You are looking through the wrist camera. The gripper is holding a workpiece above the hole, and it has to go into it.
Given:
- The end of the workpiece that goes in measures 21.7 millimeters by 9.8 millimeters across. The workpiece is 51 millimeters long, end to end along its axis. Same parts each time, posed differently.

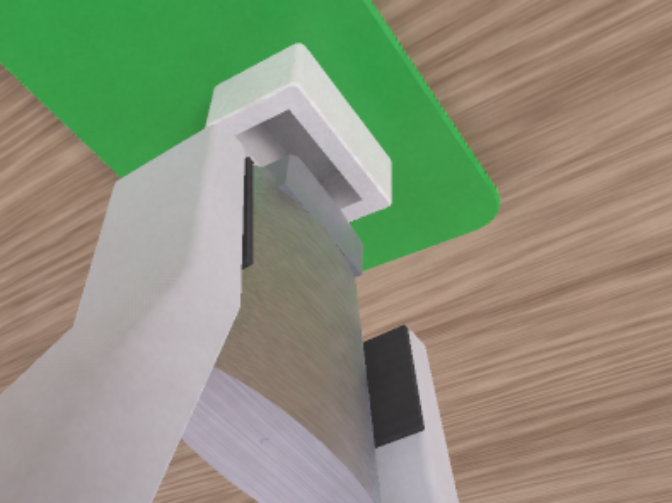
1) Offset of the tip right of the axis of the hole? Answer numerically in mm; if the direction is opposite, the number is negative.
+1.1
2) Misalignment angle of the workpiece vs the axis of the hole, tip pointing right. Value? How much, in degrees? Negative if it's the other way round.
+1
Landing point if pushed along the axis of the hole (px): (305, 180)
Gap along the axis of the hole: 2.1 mm

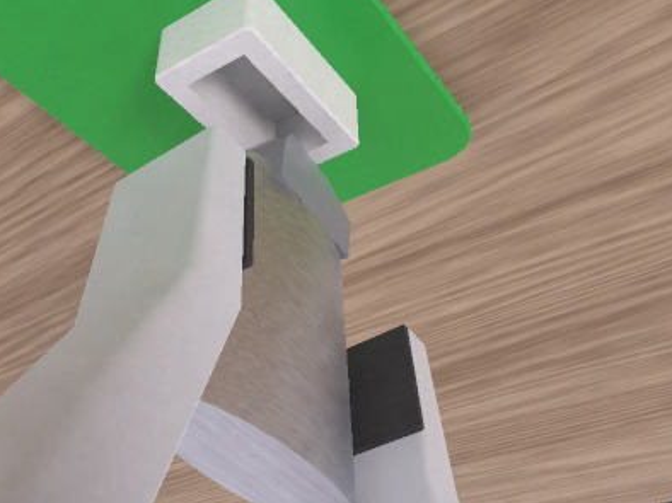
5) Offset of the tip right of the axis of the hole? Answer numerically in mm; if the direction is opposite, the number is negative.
+5.7
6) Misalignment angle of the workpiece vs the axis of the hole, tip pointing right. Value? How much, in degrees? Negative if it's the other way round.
+5
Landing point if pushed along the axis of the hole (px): (295, 150)
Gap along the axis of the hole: 2.6 mm
